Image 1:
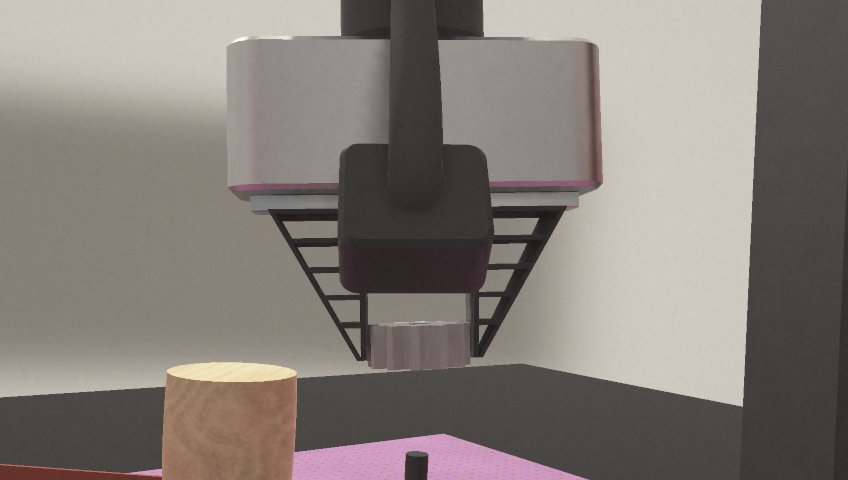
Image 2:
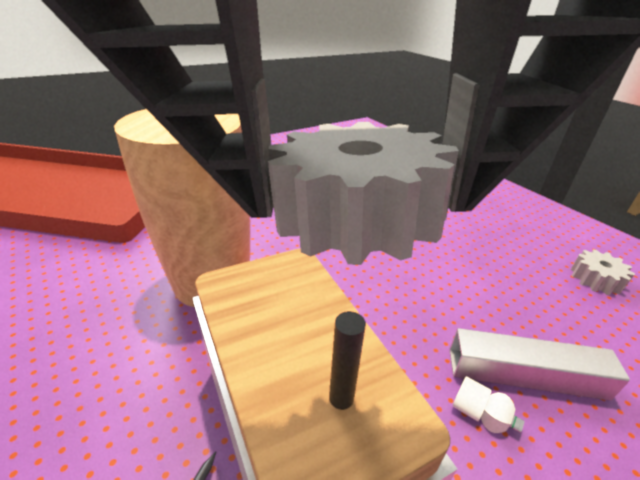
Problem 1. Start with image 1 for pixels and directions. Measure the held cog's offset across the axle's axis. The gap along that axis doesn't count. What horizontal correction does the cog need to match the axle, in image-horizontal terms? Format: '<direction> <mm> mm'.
right 0.6 mm
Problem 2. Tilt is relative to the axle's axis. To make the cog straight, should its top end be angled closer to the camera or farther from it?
It should be angled closer to the camera.
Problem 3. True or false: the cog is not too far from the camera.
False
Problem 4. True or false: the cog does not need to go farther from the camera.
True
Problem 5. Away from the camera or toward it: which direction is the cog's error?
Away from the camera.
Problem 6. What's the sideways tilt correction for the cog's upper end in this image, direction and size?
Right, 4°
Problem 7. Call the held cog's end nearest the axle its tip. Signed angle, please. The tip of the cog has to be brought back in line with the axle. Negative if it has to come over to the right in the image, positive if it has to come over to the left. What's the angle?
4°
